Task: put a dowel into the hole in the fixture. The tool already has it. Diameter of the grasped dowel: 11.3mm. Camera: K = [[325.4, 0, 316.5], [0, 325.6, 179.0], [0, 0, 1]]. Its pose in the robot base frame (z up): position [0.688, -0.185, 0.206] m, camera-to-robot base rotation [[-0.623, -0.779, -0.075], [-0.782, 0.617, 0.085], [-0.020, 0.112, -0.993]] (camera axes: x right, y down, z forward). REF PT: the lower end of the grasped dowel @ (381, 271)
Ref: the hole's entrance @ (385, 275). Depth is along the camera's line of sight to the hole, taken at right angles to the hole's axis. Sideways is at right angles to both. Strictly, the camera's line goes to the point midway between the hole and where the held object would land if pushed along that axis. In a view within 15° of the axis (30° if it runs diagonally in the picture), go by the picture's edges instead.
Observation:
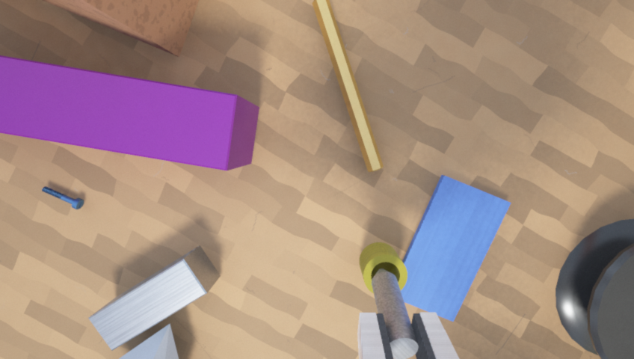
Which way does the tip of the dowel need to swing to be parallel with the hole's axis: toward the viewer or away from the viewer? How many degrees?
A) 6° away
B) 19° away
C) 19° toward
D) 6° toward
B
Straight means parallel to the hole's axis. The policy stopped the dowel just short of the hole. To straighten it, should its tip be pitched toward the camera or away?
Its tip should be pitched away from the camera.
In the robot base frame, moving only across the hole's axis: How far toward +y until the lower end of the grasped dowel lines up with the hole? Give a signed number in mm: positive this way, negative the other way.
0
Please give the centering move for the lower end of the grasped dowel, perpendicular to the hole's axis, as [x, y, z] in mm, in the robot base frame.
[-3.3, -0.1, 0.0]
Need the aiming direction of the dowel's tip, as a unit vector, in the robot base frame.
[0.28, -0.19, -0.94]
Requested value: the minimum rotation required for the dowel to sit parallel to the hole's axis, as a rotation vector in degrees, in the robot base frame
[11, 17, 0]
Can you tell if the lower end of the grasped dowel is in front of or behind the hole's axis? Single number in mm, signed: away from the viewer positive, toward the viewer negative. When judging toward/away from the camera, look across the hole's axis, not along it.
-3
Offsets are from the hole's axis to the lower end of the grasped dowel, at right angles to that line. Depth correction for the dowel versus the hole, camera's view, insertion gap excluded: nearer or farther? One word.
farther
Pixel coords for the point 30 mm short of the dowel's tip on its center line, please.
(396, 326)
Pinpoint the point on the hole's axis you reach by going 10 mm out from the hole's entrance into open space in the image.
(389, 285)
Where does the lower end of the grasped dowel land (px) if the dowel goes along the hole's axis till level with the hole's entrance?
(381, 270)
